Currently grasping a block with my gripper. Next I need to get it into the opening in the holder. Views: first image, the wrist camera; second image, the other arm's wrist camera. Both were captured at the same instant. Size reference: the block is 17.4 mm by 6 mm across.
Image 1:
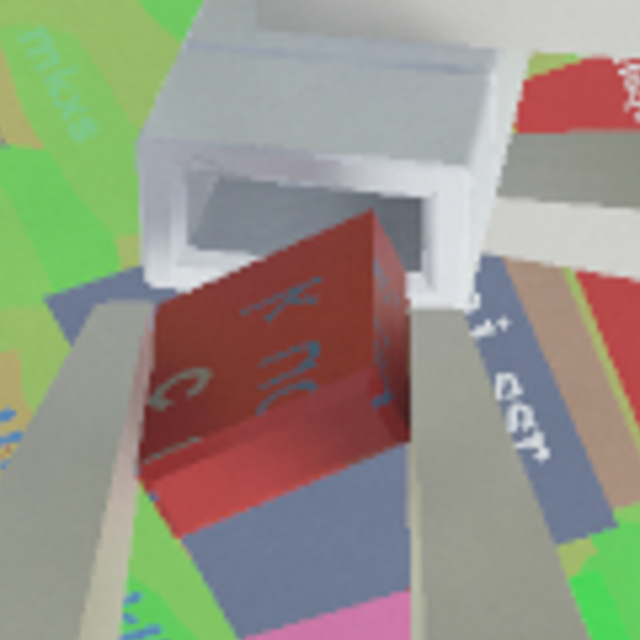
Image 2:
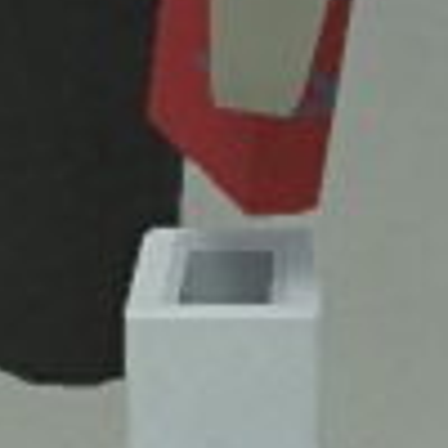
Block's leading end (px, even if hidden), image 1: (282, 284)
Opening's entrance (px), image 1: (301, 231)
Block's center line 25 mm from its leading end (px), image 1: (271, 460)
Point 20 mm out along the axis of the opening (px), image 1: (244, 390)
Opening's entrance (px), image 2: (227, 267)
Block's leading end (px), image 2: (228, 172)
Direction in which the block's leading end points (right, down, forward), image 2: [-0.15, 0.84, 0.52]
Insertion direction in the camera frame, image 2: [0.00, 0.93, 0.37]
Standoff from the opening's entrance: 7 mm
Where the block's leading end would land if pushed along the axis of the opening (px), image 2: (229, 268)
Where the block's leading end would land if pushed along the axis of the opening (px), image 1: (302, 229)
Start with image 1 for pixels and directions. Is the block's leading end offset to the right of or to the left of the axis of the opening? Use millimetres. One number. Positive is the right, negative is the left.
0
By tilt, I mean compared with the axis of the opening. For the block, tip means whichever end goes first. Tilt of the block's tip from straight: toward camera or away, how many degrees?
Away, 11°
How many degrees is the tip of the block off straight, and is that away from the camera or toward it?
11°, away from the camera
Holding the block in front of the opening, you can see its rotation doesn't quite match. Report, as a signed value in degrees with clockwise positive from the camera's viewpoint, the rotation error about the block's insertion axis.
-27 degrees
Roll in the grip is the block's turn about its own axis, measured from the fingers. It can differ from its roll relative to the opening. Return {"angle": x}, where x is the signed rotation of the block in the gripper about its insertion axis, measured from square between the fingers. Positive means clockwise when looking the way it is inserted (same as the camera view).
{"angle": -27}
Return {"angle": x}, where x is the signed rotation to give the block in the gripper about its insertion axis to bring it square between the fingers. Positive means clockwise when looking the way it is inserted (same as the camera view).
{"angle": 27}
